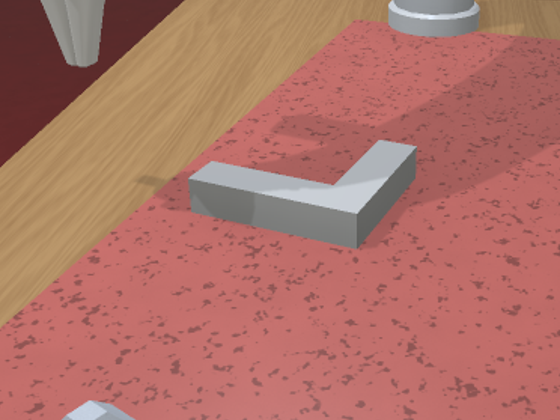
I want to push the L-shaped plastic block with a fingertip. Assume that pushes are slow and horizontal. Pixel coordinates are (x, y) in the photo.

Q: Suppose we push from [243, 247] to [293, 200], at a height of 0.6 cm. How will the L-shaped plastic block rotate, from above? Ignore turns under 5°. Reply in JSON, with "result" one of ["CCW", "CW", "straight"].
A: {"result": "CW"}
